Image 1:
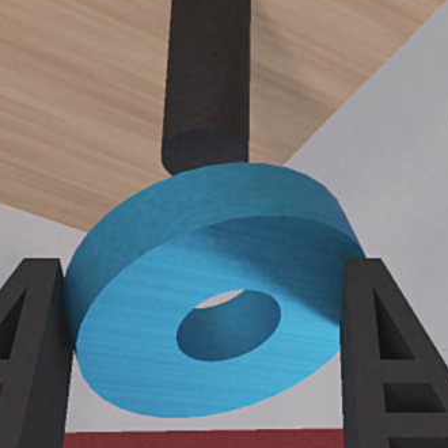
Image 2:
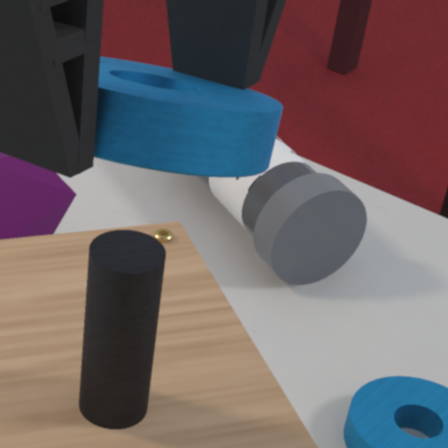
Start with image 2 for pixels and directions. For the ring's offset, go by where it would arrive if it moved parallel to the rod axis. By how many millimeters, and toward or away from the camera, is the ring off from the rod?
0.9 mm away from the camera.
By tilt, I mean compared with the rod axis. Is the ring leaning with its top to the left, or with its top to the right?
Top to the right
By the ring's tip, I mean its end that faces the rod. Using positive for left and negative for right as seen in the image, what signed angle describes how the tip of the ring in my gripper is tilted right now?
5.4°
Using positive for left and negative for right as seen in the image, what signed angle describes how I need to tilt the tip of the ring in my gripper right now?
-5.4°
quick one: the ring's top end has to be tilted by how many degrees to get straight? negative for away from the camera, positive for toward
+17.9°
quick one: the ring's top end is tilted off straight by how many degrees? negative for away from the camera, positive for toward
-17.9°
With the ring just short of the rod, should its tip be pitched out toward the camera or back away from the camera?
Back away from the camera
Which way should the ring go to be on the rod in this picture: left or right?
left
